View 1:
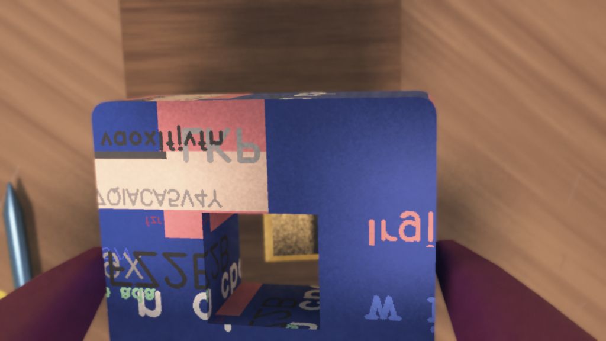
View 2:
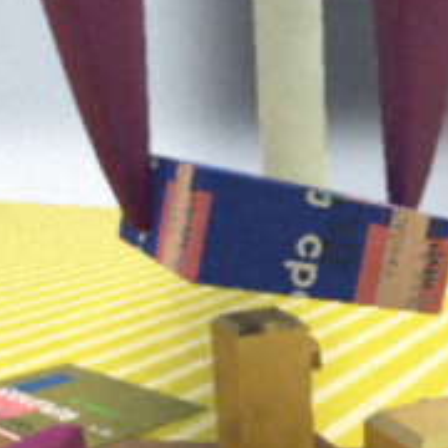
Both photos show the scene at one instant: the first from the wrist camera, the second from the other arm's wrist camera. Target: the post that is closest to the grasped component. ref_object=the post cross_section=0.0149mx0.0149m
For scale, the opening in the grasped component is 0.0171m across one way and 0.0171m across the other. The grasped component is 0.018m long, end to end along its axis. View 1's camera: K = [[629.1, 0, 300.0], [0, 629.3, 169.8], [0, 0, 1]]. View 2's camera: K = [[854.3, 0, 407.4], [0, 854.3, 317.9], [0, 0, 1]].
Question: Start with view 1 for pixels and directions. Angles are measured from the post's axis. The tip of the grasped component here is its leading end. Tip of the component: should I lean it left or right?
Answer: Left.

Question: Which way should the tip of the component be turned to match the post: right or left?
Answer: Left

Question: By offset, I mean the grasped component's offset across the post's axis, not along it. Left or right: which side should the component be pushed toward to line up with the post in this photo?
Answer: right

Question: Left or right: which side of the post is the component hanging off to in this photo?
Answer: left

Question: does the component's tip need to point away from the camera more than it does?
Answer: no

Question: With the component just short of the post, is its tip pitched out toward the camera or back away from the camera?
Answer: Back away from the camera

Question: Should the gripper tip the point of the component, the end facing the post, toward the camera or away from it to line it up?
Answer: Toward the camera
